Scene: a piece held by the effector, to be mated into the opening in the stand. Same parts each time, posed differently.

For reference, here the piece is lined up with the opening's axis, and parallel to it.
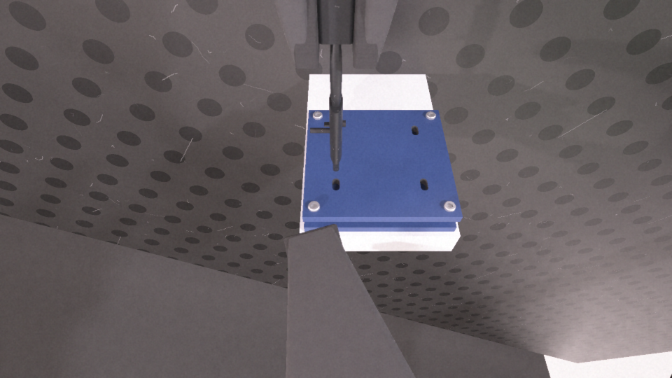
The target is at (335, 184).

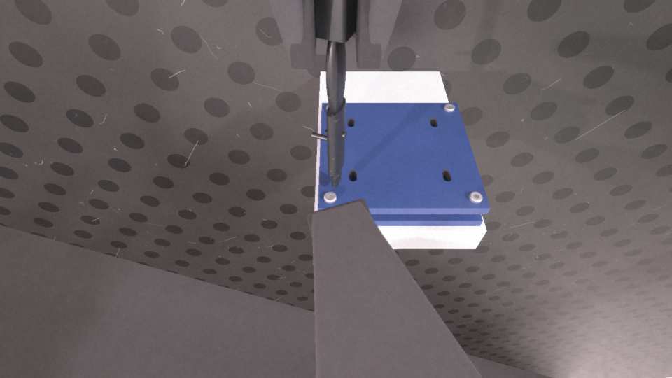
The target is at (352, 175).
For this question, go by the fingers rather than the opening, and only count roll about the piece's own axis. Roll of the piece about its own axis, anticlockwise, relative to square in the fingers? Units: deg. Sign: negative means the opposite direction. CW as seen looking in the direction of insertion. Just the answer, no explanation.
-22.2
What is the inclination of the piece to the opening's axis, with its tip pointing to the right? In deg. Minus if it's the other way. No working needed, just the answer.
0.4
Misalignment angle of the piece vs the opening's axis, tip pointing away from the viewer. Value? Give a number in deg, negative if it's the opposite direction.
-5.7
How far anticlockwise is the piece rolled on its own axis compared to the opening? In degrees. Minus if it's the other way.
-22.2
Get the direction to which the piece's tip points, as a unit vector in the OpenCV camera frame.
[0.00, 0.69, 0.72]

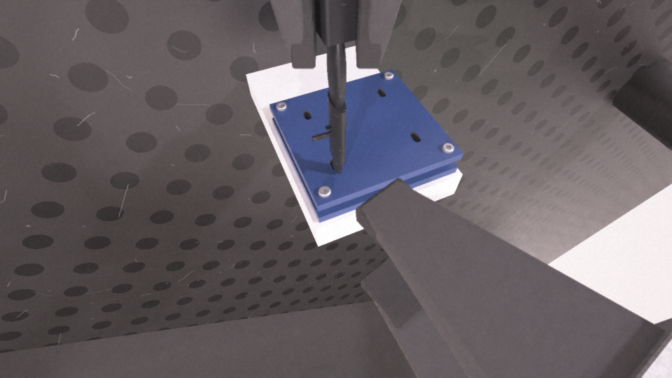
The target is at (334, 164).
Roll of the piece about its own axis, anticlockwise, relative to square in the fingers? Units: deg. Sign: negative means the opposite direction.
21.0
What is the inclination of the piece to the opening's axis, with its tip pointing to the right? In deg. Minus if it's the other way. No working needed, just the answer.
0.0
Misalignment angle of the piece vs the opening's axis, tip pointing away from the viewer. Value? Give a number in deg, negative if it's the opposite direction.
0.0
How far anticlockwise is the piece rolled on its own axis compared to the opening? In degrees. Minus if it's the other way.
-2.2
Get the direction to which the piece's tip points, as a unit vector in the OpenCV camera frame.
[0.01, 0.59, 0.81]

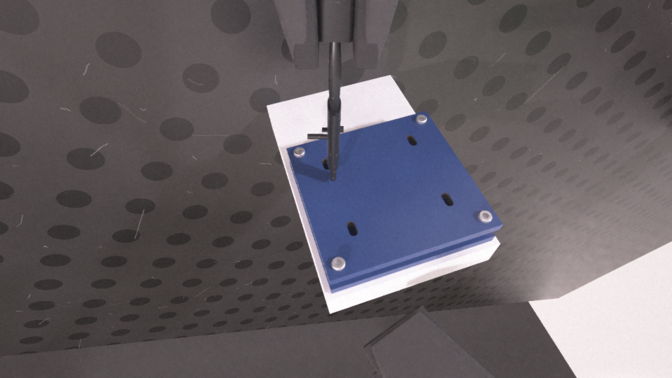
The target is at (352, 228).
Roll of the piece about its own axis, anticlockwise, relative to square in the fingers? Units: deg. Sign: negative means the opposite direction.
-0.1
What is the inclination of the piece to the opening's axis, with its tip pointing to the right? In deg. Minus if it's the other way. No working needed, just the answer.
-3.6
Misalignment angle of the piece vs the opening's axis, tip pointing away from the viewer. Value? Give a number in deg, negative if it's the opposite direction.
-5.0
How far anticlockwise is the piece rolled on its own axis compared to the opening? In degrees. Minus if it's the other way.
-17.9
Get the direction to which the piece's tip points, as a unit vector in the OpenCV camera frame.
[-0.02, 0.64, 0.77]
